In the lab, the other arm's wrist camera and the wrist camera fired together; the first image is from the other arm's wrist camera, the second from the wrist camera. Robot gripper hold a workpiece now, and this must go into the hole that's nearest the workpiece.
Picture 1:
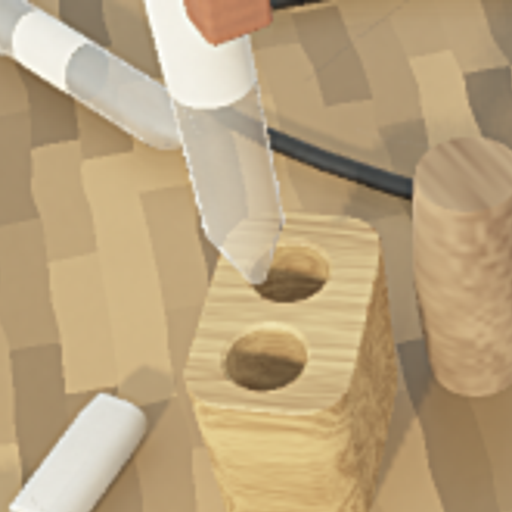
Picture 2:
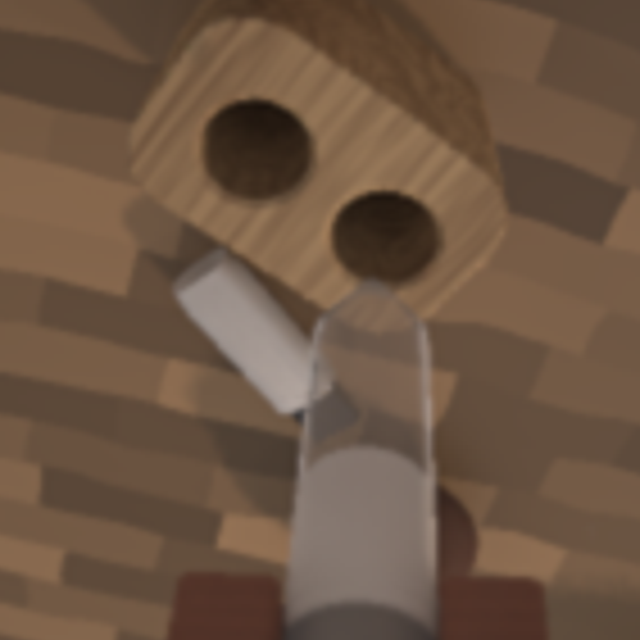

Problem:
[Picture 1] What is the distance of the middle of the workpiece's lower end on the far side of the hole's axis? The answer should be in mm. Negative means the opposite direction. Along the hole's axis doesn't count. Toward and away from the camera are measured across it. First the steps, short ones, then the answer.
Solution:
Picture 1: leading end at (256, 277), hole at (265, 356)
Picture 2: leading end at (371, 290), hole at (384, 241)
Let g be the gap along the axis, d the offset away from picture 1's camera, and s the offset to the right in picture 1
s ≈ 1.9 mm
In picture 1 it looks 15.5 mm out along the axis: 0.7 g + 0.71 d = 15.5
In picture 2 it looks -1.7 mm across the axis (right is positive): -0.96 d + 0.28 s = -1.7
Solving: g = 19.8 mm, d = 2.3 mm
Final answer: +2.3
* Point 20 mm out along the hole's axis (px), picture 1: (249, 286)
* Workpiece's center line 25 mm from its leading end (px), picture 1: (233, 176)
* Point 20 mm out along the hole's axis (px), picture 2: (383, 305)
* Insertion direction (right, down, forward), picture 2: [0.07, -0.68, 0.73]
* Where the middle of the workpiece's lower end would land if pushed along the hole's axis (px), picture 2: (373, 227)
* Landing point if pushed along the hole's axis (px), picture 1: (272, 346)
